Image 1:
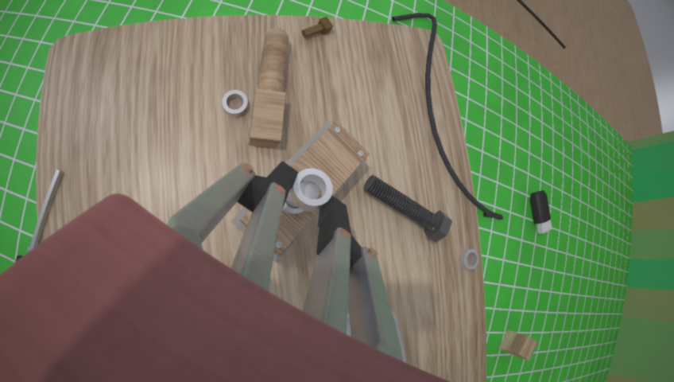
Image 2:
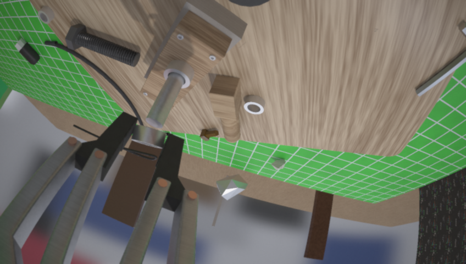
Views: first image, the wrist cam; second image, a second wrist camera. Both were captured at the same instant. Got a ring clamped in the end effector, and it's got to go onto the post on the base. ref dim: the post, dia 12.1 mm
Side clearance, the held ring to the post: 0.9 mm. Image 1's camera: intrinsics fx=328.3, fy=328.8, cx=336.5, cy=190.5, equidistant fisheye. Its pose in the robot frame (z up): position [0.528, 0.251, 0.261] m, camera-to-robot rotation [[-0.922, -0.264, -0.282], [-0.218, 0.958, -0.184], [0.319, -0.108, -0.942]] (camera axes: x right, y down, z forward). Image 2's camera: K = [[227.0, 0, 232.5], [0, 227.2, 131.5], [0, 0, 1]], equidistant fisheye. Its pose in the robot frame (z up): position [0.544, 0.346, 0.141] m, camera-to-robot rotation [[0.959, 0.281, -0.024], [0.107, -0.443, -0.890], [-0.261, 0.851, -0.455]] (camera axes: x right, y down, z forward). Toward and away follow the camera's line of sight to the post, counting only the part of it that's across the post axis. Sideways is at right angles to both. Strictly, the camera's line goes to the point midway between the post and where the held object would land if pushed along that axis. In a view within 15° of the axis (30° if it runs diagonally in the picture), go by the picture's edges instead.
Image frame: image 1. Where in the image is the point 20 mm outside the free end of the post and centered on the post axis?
(318, 187)
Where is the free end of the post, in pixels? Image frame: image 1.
(308, 191)
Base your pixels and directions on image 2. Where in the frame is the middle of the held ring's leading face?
(150, 129)
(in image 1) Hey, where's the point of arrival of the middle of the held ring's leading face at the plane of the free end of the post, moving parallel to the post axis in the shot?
(306, 194)
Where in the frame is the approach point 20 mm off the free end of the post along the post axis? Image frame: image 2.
(141, 151)
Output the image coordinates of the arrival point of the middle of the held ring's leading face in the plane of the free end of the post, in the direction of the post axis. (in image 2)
(154, 122)
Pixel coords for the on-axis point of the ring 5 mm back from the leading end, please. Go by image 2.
(148, 137)
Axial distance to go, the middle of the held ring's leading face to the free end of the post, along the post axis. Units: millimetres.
5.5 mm
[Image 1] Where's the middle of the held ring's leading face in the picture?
(309, 193)
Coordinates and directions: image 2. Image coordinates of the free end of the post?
(154, 123)
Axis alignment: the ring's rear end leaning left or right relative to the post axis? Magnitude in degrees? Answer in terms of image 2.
Right, 10°
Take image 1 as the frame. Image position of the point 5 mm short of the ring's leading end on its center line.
(311, 189)
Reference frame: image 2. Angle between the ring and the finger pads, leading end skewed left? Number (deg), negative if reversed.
9
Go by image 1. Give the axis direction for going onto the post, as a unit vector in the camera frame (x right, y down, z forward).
[-0.32, 0.11, 0.94]
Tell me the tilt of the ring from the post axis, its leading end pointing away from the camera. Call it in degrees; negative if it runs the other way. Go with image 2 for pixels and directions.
-13
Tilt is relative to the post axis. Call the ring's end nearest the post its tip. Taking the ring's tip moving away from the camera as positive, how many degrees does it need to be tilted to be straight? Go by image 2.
13°
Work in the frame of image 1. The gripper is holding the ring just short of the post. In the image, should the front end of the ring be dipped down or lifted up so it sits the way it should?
up
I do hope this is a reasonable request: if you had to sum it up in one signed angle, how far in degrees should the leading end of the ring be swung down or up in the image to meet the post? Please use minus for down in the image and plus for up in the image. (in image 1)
+16°
